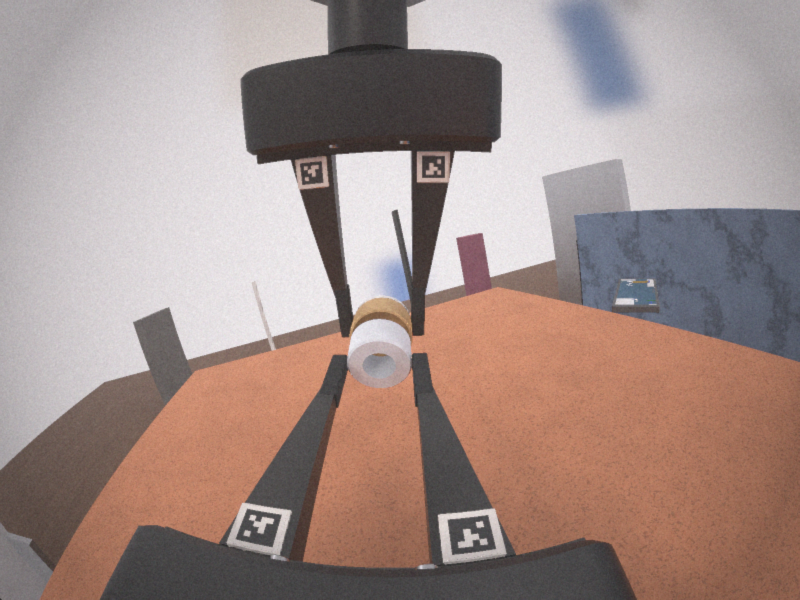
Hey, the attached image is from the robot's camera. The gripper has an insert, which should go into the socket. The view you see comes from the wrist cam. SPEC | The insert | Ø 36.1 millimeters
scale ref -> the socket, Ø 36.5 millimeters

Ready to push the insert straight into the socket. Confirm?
No. Swing the insert's back end 7° nearer to the camera, pivoting on its leading end. Then push it straight in.
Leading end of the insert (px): (380, 344)
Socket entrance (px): (380, 338)
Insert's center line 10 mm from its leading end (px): (379, 355)
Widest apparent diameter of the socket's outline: 58 px
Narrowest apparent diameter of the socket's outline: 51 px
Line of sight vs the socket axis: 29°
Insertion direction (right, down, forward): [-0.02, -0.36, 0.93]
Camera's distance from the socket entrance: 19.5 cm
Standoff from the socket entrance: 7.6 mm
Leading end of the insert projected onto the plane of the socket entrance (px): (381, 338)
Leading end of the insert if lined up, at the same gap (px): (380, 344)
